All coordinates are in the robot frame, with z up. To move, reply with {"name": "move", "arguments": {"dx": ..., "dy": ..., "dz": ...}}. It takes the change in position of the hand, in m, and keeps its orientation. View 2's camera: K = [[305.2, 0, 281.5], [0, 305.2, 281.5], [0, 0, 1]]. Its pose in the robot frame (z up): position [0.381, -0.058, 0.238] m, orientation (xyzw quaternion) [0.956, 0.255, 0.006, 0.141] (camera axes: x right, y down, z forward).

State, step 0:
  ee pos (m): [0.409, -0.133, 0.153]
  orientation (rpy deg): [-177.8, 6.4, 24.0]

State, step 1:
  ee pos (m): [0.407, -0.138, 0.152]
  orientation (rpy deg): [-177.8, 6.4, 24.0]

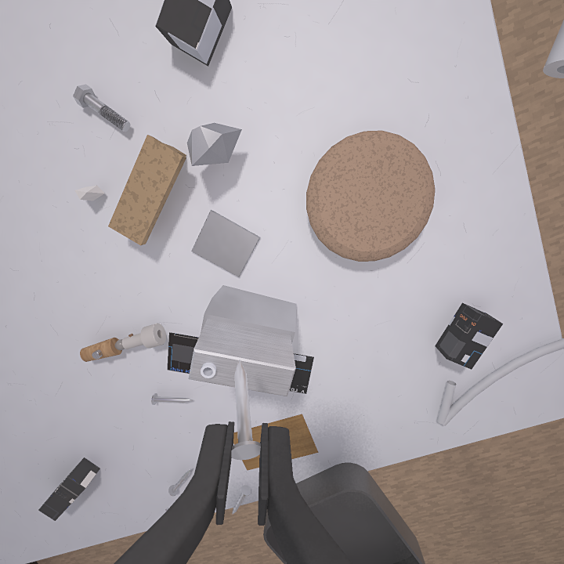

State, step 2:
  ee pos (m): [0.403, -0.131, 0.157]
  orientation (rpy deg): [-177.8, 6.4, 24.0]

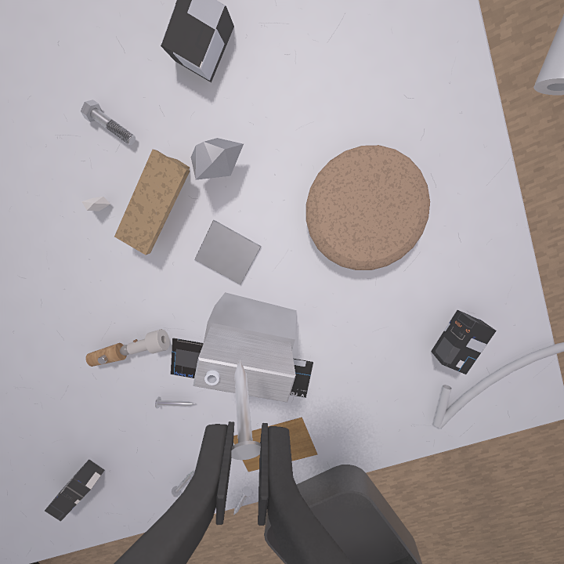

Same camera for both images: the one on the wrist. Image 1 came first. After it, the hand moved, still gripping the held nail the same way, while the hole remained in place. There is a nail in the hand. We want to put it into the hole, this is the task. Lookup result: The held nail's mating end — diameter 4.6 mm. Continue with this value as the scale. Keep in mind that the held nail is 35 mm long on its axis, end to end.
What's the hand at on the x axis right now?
0.403
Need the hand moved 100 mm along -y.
{"name": "move", "arguments": {"dx": 0.000, "dy": -0.100, "dz": 0.000}}
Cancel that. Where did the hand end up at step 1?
[0.407, -0.138, 0.152]
